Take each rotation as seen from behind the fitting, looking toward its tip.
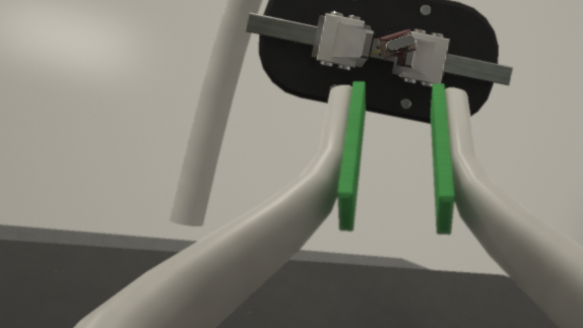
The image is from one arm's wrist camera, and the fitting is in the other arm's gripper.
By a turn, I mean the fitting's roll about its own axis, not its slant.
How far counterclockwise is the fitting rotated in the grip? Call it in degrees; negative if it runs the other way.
-28.6

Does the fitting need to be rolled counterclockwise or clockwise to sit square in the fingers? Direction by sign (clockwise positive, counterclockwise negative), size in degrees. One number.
-28.6
